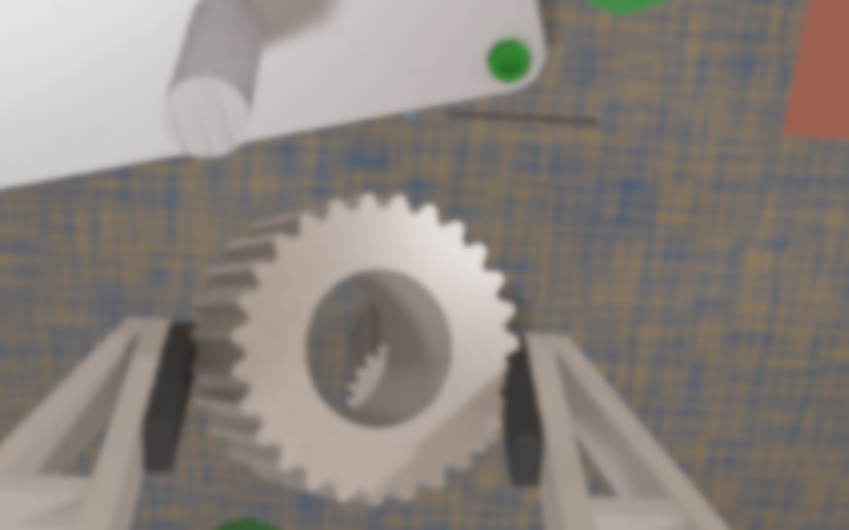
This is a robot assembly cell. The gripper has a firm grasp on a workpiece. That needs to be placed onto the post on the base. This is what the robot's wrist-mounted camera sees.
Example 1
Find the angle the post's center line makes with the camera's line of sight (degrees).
26°
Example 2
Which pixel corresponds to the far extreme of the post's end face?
[200, 156]
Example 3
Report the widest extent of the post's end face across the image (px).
89 px
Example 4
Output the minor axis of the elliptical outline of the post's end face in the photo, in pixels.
78 px
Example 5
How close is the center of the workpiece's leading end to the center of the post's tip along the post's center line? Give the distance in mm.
52.1 mm
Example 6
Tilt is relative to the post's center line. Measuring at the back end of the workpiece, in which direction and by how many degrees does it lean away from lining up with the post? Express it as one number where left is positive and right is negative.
-16°
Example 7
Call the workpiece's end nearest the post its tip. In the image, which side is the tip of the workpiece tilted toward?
Left
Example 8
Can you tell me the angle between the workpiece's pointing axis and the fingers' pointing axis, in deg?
34°
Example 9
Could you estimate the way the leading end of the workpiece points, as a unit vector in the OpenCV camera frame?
[-0.38, 0.09, 0.92]
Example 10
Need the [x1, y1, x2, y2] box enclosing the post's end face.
[161, 77, 249, 157]
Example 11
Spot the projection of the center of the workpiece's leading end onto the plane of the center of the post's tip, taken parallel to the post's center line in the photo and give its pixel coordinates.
[336, 104]
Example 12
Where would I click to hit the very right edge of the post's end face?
[249, 124]
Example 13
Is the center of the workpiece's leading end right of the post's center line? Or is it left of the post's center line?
Right
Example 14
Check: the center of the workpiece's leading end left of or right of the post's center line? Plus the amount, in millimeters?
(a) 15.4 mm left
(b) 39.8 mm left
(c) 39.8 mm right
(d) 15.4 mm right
d
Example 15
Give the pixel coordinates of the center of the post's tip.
[205, 117]
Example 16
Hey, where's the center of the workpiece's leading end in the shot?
[320, 346]
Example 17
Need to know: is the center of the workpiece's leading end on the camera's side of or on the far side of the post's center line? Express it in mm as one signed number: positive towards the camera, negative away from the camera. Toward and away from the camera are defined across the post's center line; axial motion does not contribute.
+4.6
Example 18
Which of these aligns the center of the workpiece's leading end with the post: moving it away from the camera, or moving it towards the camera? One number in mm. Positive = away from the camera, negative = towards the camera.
+4.6
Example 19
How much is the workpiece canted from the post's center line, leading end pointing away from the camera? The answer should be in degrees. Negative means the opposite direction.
+36
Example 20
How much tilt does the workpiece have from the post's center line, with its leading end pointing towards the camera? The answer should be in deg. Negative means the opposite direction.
-36
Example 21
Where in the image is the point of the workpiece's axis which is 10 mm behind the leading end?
[359, 347]
